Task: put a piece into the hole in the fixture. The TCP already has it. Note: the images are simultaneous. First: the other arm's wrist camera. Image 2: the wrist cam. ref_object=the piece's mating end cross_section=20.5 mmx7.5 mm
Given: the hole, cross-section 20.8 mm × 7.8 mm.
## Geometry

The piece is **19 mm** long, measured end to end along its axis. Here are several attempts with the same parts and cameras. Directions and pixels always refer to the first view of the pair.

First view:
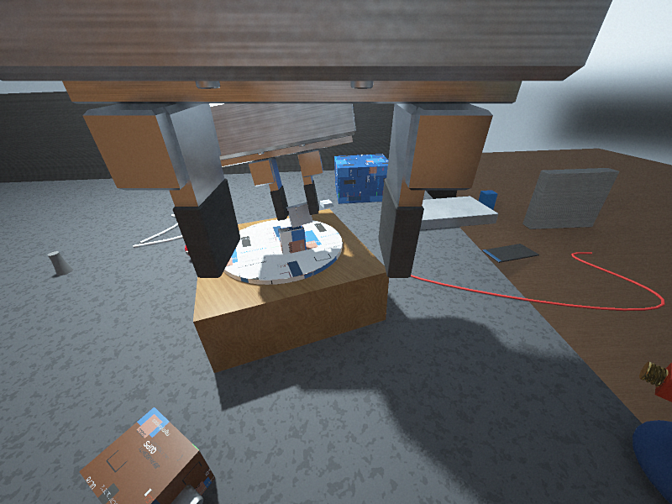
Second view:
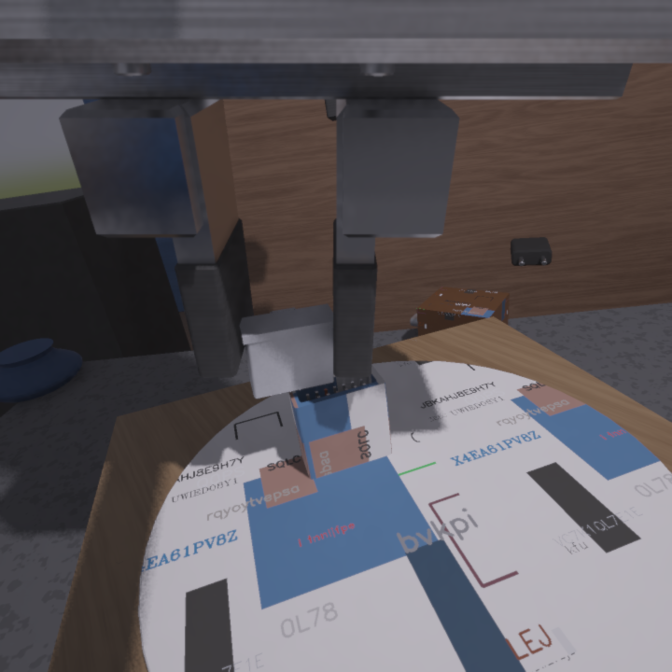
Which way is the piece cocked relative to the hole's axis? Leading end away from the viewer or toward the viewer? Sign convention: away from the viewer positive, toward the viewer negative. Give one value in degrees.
-9
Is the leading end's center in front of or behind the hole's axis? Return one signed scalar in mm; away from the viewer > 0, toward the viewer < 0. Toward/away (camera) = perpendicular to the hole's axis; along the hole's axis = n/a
0.4

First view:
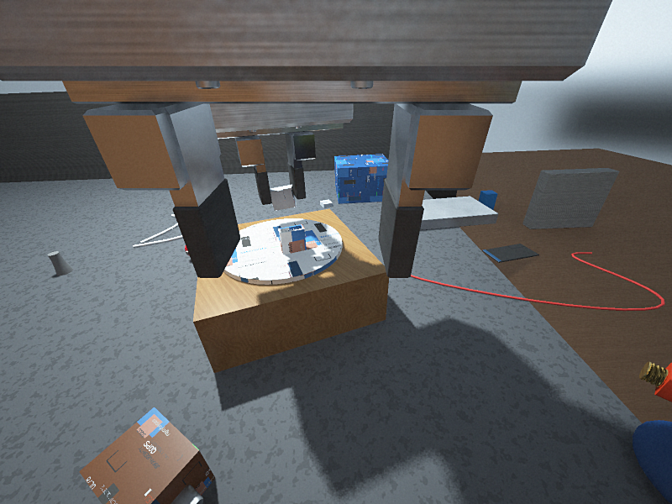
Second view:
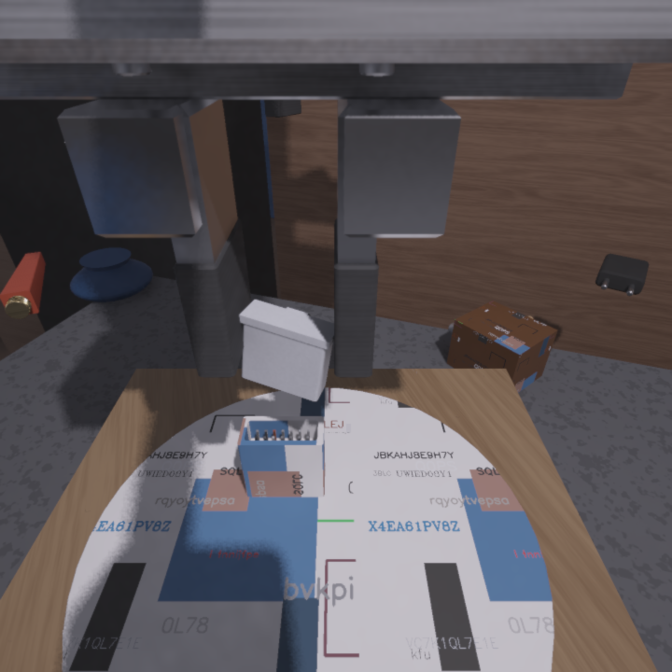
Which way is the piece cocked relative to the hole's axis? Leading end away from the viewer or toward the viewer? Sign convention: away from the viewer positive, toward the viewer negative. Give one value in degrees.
1
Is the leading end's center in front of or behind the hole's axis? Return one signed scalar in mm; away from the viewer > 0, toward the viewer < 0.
2.6

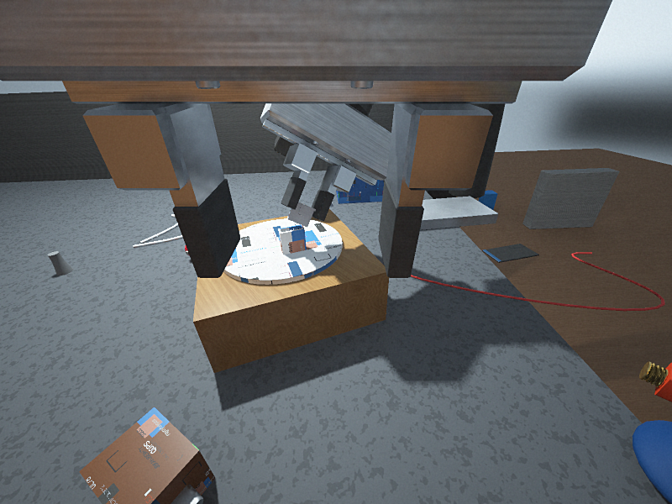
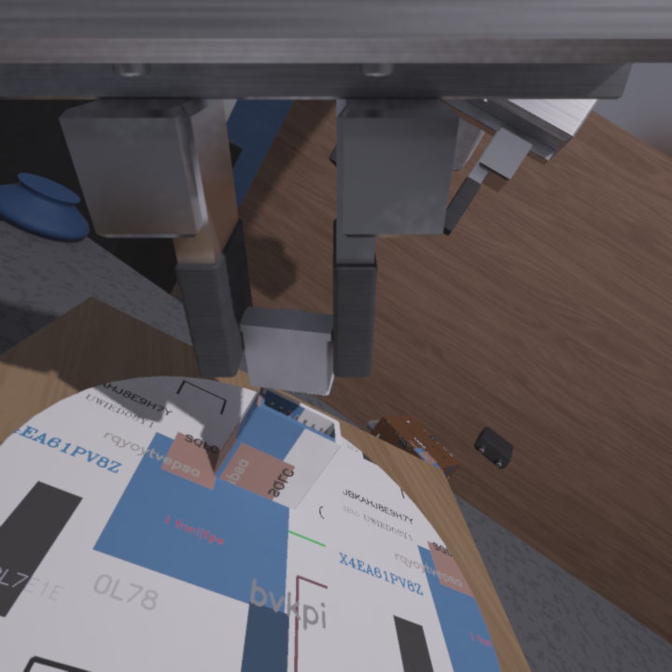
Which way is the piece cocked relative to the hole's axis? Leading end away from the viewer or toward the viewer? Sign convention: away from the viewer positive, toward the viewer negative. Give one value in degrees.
-21
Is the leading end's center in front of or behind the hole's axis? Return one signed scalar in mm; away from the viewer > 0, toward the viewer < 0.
-1.5

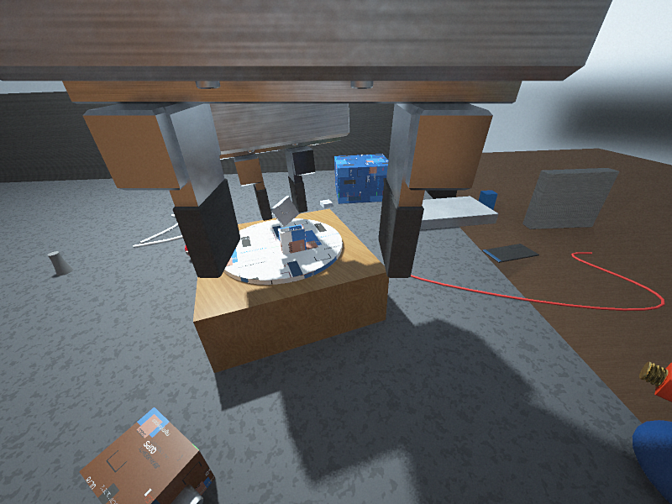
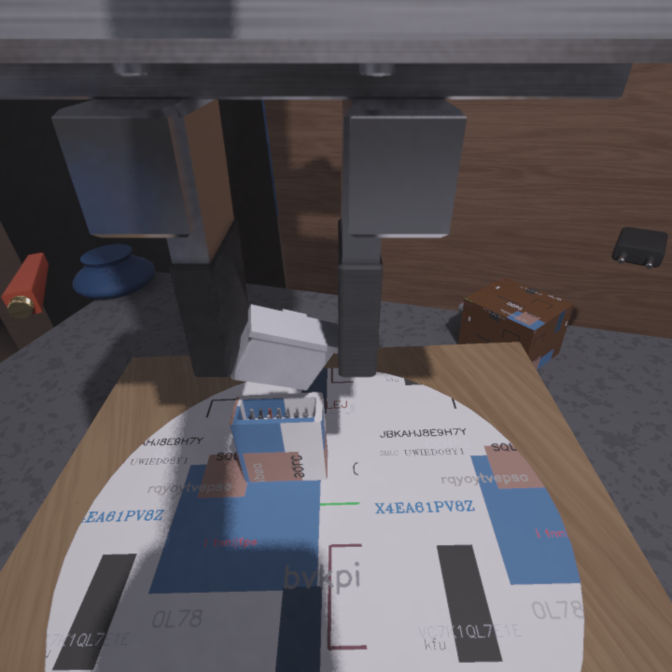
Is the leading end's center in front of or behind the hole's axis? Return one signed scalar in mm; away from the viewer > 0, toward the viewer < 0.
-1.9
